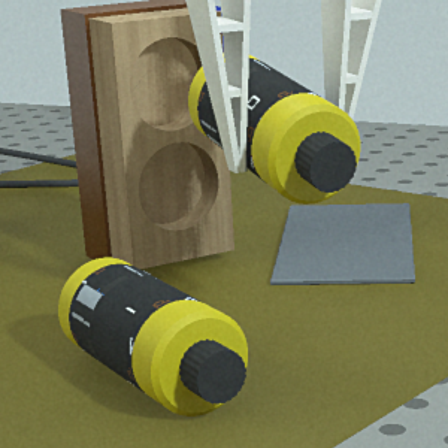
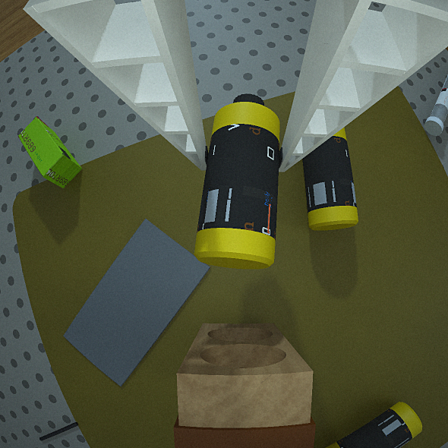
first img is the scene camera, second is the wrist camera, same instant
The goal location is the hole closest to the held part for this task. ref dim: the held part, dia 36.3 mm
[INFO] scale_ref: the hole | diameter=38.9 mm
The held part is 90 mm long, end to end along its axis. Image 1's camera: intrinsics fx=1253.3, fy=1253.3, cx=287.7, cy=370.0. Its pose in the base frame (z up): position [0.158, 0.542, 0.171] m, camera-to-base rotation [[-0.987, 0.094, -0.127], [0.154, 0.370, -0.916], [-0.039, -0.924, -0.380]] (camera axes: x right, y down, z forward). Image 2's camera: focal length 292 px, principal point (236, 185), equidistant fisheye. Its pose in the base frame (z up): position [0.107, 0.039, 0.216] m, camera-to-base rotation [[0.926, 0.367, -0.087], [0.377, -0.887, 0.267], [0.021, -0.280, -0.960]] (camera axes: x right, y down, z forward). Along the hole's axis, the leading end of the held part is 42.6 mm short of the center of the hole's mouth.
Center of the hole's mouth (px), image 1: (171, 84)
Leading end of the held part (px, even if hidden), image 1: (228, 96)
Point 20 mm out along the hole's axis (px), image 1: (193, 90)
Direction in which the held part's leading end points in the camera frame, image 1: [-0.43, -0.44, 0.79]
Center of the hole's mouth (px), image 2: (243, 354)
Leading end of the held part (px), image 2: (233, 263)
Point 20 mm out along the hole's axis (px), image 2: (243, 312)
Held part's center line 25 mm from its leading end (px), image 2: (238, 211)
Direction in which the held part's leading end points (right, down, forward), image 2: [-0.09, 0.91, -0.40]
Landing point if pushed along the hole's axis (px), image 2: (233, 354)
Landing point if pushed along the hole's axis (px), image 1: (181, 82)
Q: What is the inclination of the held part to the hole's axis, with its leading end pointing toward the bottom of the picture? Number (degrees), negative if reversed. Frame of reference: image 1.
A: -9
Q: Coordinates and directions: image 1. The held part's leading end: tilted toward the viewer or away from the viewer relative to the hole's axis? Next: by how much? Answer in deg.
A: 2 degrees away
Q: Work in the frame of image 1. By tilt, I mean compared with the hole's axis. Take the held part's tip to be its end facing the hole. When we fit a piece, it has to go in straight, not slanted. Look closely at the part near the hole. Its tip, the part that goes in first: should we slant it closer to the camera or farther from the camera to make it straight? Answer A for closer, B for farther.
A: A
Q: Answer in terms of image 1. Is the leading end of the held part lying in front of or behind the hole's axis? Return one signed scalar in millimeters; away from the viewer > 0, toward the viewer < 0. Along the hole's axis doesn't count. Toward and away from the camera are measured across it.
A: 4.1
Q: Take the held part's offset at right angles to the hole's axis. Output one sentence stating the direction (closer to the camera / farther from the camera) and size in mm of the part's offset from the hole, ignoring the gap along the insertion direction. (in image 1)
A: The part is 4.1 mm farther from the camera.
